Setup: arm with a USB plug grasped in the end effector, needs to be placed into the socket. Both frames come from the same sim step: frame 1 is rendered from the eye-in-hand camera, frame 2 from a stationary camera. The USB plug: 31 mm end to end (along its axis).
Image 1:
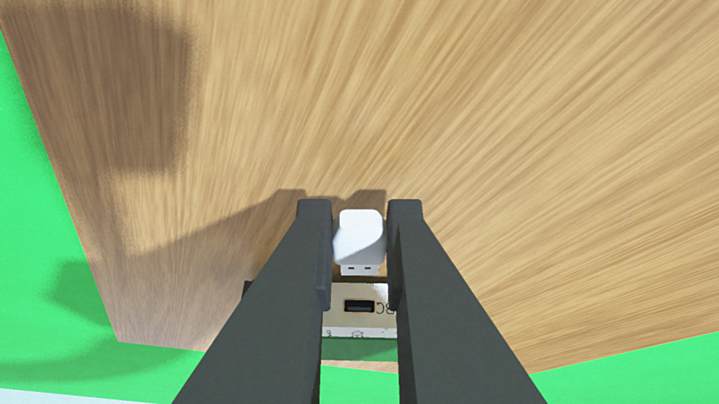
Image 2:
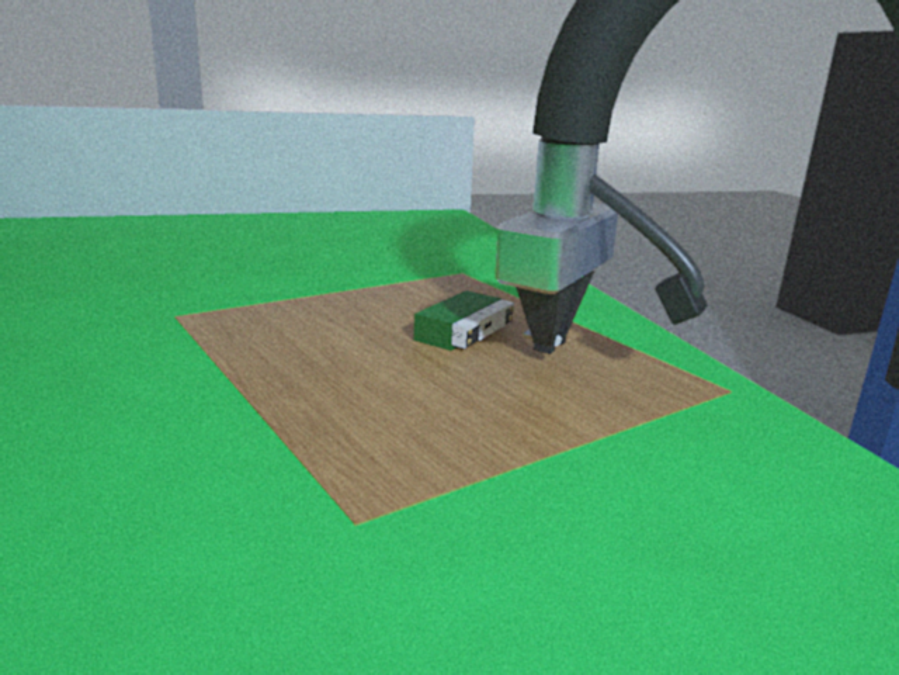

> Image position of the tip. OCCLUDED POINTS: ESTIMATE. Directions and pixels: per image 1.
x=359, y=269
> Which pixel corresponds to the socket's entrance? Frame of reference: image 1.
x=359, y=306
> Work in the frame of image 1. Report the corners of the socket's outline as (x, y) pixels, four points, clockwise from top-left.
x=344, y=299, x=374, y=300, x=374, y=312, x=343, y=311
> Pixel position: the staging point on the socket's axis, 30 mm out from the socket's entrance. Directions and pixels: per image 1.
x=359, y=276
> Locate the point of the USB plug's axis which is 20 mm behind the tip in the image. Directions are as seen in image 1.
x=359, y=239
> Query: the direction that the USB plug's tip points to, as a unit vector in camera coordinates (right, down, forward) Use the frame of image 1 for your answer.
[0.00, 0.57, 0.82]
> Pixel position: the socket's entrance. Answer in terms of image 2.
x=488, y=325
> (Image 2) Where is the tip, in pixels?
x=526, y=333
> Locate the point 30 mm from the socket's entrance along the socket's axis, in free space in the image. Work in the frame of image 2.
x=517, y=332
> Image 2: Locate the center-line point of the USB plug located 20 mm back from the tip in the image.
x=546, y=338
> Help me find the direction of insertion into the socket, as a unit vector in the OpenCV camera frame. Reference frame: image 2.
[-0.84, -0.23, 0.48]
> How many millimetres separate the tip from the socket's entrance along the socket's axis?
39 mm
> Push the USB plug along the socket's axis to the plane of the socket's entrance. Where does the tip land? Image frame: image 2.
x=488, y=324
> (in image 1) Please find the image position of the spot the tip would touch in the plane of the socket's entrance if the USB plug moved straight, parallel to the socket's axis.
x=359, y=308
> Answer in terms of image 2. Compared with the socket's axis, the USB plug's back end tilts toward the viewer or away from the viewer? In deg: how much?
0°
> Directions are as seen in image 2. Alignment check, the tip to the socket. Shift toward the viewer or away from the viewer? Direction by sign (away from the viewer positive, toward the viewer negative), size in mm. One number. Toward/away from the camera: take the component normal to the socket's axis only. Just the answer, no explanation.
1
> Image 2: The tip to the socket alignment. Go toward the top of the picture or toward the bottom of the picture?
down
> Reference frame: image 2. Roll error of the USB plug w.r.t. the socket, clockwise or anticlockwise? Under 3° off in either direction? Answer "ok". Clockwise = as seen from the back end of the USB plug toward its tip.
ok
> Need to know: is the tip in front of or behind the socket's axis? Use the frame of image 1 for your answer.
in front
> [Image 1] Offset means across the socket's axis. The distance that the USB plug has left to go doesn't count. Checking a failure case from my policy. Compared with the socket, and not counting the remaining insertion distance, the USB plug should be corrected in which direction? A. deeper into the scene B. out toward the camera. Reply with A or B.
A
